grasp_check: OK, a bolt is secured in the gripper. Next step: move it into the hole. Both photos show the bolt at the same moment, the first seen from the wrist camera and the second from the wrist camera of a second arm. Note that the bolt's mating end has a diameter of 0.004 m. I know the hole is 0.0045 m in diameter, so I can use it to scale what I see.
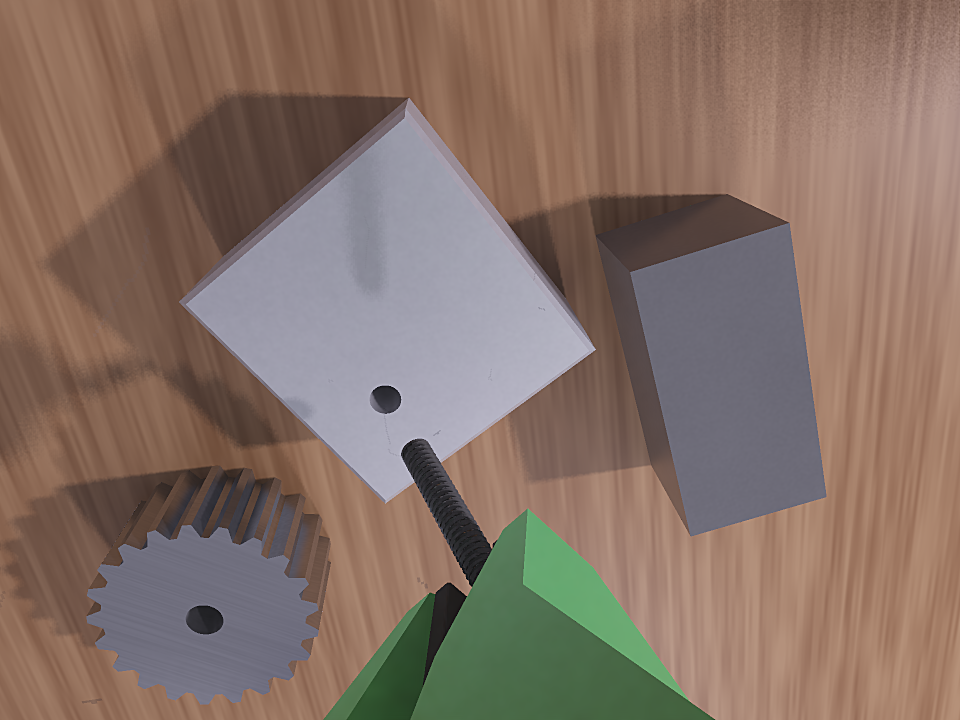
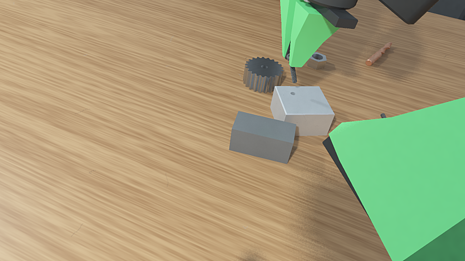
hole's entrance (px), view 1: (385, 399)
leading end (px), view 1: (415, 450)
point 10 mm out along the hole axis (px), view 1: (381, 432)
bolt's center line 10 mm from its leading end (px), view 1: (445, 502)
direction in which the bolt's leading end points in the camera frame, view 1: [-0.41, -0.52, 0.75]
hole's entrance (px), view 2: (293, 93)
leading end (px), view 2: (294, 81)
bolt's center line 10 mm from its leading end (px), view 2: (293, 73)
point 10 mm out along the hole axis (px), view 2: (295, 84)
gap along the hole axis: 15 mm
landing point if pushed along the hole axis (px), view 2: (290, 95)
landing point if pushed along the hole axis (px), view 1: (416, 400)
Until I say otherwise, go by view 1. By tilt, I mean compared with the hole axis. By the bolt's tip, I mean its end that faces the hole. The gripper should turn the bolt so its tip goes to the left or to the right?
So the tip goes to the right.
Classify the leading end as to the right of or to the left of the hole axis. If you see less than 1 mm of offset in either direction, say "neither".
right
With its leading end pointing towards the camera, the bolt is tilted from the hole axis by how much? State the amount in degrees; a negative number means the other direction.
10.0
